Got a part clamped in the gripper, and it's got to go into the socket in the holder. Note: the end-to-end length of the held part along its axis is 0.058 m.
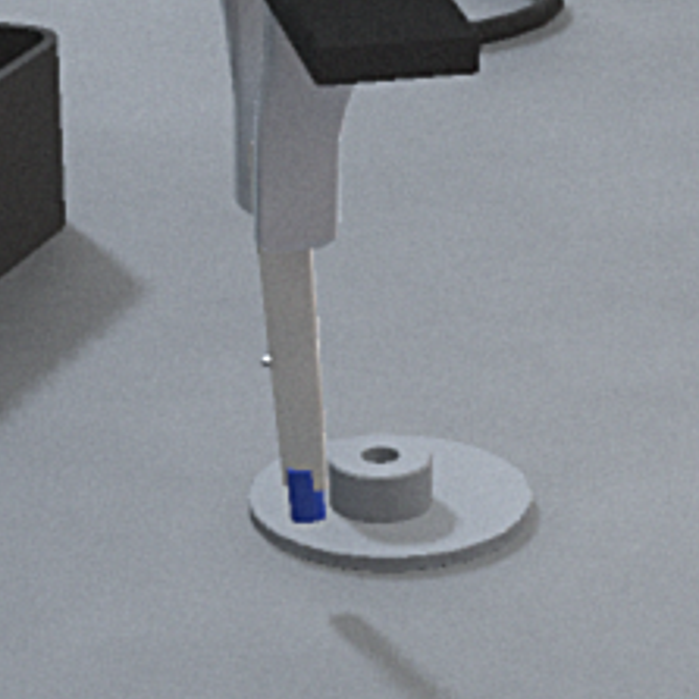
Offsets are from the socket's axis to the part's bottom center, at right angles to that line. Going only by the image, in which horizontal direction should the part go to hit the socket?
Rightward
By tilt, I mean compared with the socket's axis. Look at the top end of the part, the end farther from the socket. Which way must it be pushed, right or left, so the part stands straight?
Right
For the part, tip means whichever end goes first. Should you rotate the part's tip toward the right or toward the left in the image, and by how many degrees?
Toward the left, 4°
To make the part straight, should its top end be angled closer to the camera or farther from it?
It should be angled closer to the camera.
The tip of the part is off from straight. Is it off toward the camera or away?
toward
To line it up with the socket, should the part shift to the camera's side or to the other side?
the other side
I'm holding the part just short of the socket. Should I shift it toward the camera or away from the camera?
I should shift it away from the camera.
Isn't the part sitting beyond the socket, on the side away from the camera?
No
